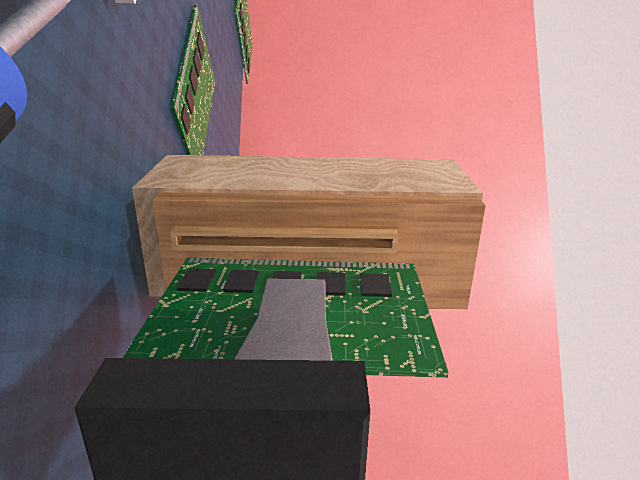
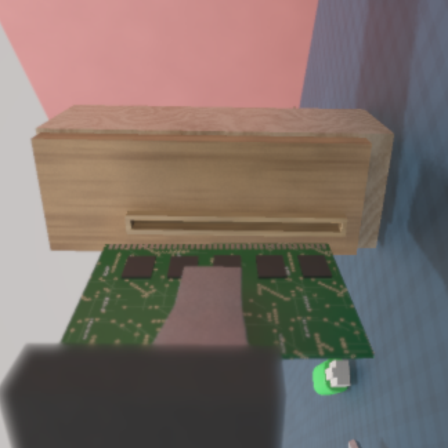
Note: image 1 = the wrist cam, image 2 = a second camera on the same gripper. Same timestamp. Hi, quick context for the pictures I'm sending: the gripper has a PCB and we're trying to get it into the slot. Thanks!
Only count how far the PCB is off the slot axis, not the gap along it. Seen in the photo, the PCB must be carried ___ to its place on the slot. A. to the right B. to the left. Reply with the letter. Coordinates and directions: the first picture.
B

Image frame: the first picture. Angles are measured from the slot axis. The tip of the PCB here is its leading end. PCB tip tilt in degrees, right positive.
1.9
